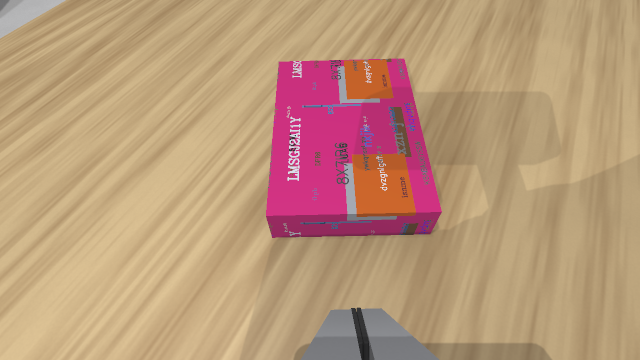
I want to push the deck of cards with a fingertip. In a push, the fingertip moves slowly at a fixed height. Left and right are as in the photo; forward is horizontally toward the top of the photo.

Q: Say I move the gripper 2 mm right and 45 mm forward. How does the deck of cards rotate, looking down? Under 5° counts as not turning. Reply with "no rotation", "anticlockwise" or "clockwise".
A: no rotation

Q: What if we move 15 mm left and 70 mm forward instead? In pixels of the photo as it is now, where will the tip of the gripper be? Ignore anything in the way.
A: (311, 149)

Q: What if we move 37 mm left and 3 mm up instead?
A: (239, 315)

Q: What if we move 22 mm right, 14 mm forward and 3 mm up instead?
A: (419, 271)
